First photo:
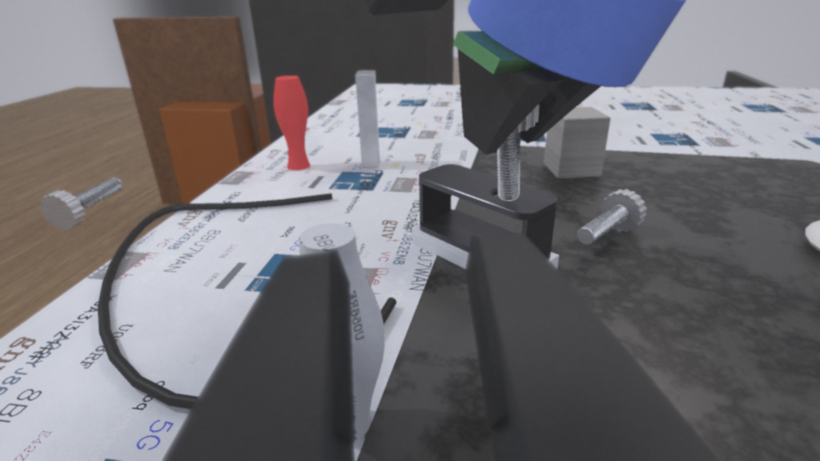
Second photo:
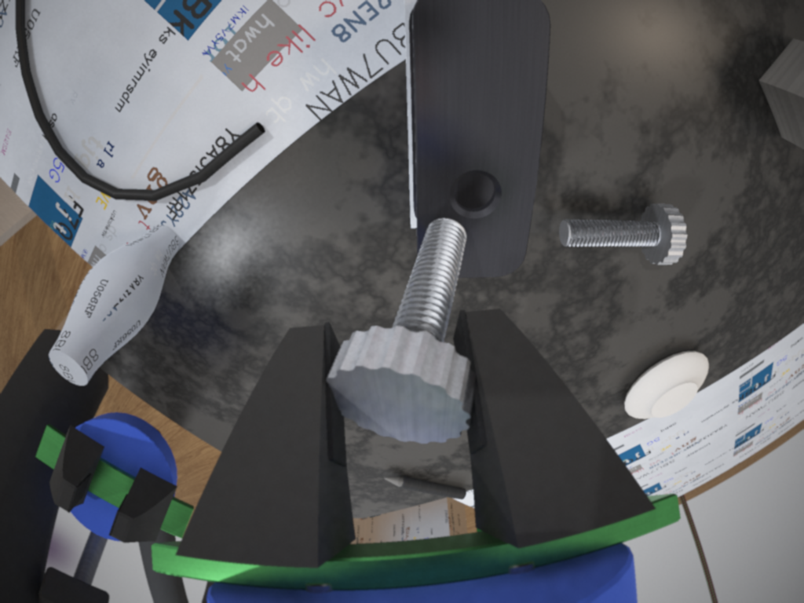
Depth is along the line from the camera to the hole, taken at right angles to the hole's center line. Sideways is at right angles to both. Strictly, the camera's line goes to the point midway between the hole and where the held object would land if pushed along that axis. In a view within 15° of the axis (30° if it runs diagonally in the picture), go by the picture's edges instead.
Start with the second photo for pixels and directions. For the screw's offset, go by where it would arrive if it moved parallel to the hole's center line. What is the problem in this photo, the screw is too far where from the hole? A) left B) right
A
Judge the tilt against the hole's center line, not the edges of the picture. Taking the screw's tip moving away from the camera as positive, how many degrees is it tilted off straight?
-2°
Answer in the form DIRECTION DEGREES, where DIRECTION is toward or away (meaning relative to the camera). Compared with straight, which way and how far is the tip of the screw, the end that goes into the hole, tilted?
toward 2
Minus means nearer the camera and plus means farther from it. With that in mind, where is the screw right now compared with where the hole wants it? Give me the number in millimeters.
+7 mm
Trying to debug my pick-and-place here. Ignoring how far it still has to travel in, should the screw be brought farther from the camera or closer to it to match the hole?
Closer
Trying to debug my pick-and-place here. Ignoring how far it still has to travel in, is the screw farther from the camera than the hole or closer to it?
Farther
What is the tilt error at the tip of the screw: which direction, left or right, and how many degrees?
Right, 16°
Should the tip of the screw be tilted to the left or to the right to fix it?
The tip should be tilted to the left.
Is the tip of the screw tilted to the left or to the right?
The tip is tilted to the right.
